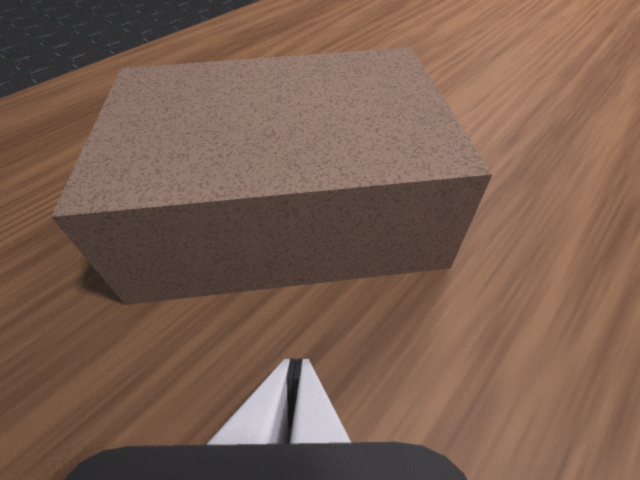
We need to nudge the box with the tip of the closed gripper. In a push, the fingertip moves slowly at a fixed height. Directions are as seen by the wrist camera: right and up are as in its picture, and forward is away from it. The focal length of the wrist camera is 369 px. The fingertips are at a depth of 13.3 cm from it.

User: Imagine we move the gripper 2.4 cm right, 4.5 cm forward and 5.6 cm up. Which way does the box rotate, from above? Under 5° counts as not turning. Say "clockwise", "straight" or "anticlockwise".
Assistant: anticlockwise

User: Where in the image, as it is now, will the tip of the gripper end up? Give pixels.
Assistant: [352, 231]

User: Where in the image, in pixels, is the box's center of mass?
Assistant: [280, 165]

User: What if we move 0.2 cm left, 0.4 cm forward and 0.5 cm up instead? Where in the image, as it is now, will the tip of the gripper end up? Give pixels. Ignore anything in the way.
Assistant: [293, 363]
